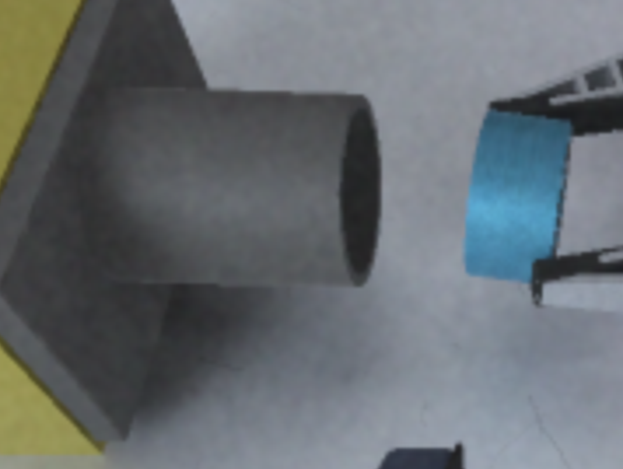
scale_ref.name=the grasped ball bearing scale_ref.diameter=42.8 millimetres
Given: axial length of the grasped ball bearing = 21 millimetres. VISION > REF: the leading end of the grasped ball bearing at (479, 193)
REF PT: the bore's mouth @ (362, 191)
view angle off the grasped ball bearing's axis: 83 degrees
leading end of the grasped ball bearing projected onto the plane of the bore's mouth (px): (360, 189)
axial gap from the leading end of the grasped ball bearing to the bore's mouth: 30.3 mm
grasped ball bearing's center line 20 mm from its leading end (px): (556, 203)
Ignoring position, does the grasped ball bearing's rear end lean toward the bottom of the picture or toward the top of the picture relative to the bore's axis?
down
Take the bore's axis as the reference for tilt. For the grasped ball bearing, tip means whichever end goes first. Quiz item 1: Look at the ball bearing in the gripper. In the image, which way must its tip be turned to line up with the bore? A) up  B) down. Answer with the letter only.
B
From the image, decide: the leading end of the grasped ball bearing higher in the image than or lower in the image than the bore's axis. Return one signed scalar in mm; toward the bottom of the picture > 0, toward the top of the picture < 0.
-0.4
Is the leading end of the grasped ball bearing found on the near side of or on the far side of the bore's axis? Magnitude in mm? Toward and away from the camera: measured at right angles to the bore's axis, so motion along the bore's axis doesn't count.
Unclear from this view: somewhere between 7.0 mm to the near side and 10.0 mm to the far side. I'd look again from closer, or from another side.
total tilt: 6 degrees
